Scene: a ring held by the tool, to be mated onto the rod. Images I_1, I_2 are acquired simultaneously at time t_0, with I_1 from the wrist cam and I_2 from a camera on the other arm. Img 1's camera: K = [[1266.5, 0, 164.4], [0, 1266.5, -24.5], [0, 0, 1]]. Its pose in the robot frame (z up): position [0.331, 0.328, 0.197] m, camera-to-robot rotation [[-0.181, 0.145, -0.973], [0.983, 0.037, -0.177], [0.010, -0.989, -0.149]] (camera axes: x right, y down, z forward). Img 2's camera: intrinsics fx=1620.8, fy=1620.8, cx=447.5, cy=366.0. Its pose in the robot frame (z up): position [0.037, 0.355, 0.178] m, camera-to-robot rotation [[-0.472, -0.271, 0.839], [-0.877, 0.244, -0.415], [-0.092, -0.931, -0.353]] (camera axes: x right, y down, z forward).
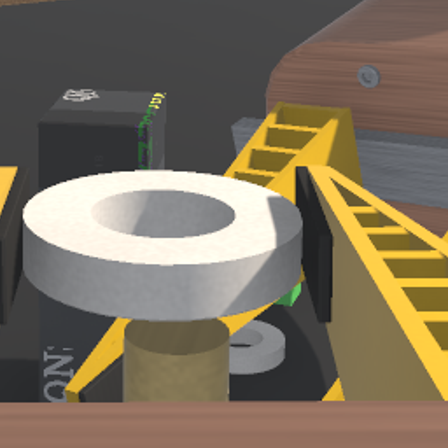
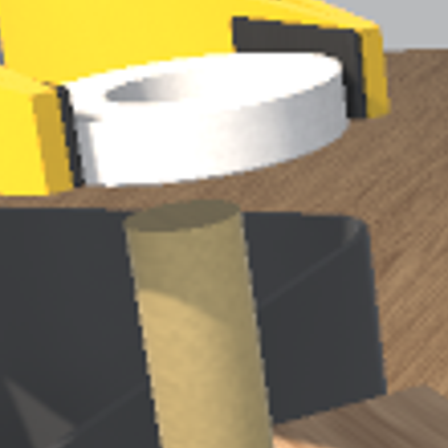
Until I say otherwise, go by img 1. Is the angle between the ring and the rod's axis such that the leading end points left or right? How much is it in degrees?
left, 1°
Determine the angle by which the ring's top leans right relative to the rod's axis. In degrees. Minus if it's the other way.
1
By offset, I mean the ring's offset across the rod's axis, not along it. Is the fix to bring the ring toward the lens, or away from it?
Toward the lens, 1.6 mm.
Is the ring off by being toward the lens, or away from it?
Away from the lens, 1.6 mm.
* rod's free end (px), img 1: [176, 331]
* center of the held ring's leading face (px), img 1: [161, 264]
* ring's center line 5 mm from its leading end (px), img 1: [162, 222]
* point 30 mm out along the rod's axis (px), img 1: [180, 74]
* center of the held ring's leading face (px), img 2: [194, 144]
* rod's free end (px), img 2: [182, 215]
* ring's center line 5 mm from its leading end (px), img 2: [186, 96]
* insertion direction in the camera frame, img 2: [0.09, 0.93, 0.35]
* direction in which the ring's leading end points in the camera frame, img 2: [0.10, 0.93, 0.36]
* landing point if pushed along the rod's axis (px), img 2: [205, 213]
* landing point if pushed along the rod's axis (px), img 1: [161, 325]
